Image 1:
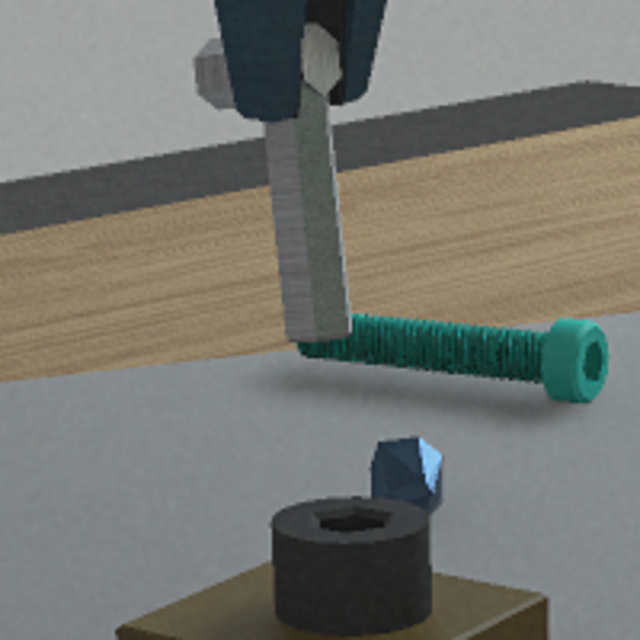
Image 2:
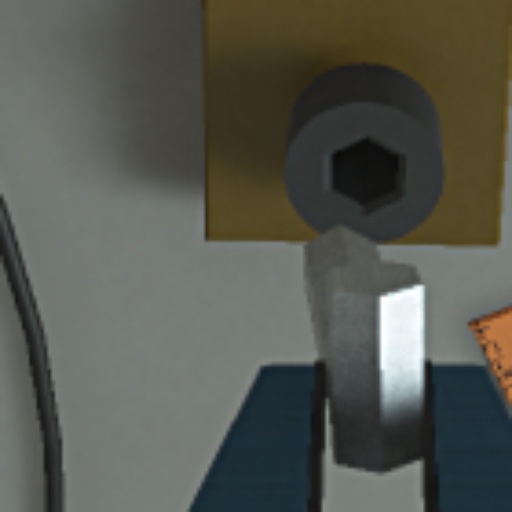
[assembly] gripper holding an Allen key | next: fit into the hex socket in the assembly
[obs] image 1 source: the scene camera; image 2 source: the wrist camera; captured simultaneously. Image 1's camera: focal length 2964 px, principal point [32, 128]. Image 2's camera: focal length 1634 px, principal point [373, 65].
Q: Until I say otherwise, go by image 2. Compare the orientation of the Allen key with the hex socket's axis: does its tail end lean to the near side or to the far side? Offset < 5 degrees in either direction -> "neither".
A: Near side
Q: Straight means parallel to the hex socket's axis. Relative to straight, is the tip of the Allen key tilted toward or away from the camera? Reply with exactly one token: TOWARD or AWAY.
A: AWAY
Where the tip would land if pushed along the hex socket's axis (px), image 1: [327, 522]
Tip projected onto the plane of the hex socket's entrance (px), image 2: [342, 163]
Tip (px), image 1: [320, 339]
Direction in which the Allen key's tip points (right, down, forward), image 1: [0.10, 0.99, -0.03]
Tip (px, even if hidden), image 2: [339, 261]
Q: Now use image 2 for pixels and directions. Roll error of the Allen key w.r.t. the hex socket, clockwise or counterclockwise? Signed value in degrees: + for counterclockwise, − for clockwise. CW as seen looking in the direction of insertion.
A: +2
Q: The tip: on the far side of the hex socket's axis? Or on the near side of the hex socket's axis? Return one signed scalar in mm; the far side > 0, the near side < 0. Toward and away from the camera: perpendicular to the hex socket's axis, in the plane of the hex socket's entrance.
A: -1.7
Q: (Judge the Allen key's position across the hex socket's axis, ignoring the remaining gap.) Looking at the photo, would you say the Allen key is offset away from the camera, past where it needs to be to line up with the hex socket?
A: No
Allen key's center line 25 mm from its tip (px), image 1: [300, 152]
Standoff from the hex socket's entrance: 25.3 mm
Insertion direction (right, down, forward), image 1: [0.05, 0.99, 0.16]
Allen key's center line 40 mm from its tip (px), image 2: [379, 417]
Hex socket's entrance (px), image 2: [364, 175]
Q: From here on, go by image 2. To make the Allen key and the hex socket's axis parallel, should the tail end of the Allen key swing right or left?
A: Left
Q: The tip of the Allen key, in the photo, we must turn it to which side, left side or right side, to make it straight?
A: right
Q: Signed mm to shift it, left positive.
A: -2.8 mm
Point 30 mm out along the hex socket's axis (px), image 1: [341, 302]
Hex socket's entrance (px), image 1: [350, 519]
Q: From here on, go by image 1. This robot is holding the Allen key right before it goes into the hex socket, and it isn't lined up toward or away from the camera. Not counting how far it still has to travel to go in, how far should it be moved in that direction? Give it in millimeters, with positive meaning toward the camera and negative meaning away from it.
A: -1.3 mm
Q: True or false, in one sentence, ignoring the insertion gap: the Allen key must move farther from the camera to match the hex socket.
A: True, it must move farther from the camera.
